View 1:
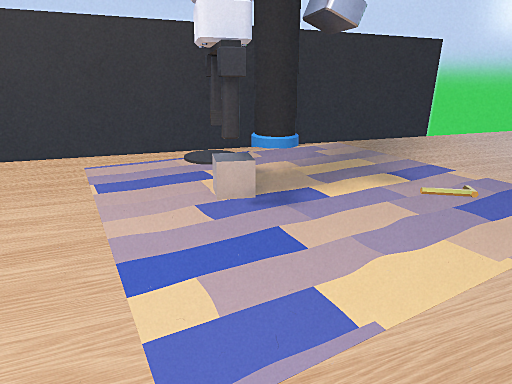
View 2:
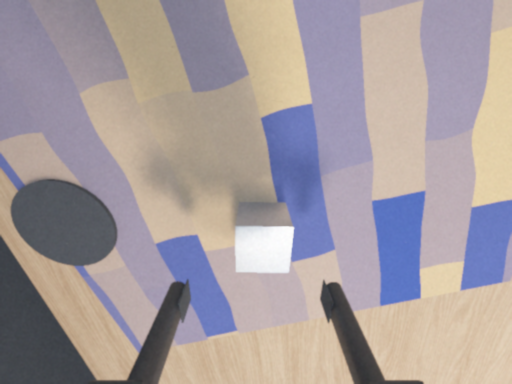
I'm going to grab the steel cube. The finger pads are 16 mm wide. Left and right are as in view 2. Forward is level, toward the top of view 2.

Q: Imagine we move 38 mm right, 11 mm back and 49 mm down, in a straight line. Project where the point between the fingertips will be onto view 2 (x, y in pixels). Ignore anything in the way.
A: (300, 253)

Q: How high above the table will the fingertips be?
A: 18 mm

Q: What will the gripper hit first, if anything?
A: The steel cube

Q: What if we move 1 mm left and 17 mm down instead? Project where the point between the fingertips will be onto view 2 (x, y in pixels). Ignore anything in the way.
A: (254, 269)

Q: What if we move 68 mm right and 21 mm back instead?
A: (357, 312)

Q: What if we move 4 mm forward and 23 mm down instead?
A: (255, 259)

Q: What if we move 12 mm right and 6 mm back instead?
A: (275, 296)

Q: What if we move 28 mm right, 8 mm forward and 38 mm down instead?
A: (291, 242)

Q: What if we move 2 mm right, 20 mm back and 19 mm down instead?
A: (258, 288)

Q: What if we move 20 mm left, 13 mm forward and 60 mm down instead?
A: (231, 223)
